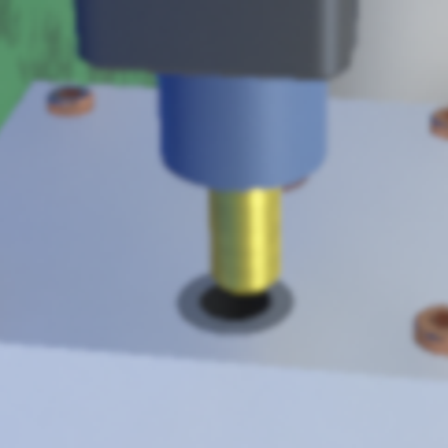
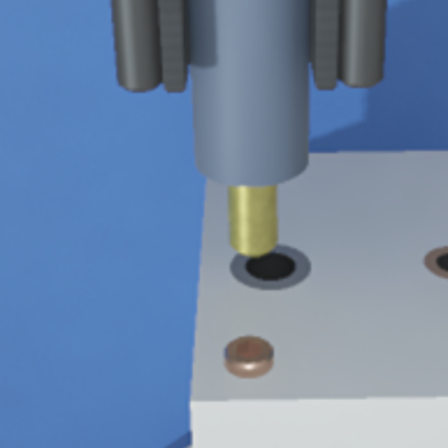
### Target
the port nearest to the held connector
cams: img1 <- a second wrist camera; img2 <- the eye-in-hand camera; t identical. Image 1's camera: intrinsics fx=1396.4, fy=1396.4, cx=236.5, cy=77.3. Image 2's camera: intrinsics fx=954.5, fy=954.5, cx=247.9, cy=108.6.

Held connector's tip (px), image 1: (245, 278)
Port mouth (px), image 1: (235, 301)
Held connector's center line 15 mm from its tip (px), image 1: (242, 101)
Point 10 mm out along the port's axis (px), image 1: (233, 189)
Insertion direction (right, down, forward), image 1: [0.01, 0.91, 0.41]
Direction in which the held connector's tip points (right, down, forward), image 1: [0.02, 0.91, 0.41]
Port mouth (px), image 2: (270, 266)
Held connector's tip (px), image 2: (253, 247)
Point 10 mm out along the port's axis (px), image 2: (269, 189)
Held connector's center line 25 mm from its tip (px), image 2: (249, 36)
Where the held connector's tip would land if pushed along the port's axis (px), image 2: (253, 272)
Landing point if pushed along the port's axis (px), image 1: (246, 316)
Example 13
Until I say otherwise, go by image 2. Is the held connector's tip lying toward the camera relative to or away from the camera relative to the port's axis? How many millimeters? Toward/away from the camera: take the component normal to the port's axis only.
Toward, 1 mm
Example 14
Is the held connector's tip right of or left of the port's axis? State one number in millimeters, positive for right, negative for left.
-2
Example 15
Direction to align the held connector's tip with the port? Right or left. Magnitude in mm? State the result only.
Right, 2 mm
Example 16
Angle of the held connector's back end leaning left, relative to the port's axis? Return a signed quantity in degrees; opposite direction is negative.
0.1
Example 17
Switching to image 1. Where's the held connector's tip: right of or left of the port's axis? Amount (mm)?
Right, 1 mm
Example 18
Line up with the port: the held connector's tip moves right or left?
Left
